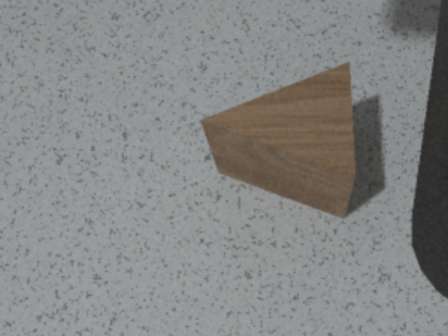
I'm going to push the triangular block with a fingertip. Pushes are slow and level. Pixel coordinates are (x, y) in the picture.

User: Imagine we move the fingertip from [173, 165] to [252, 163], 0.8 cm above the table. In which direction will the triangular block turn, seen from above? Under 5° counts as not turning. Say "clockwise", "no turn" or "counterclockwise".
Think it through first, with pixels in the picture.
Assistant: In the picture, it goes mostly right.
The center of mass is at [301, 147]. Projected to the push's height, it's at [300, 163].
The push's line passes through the center of mass.
Pushing right, through the center of mass, slides it with almost no turn.
Answer: no turn
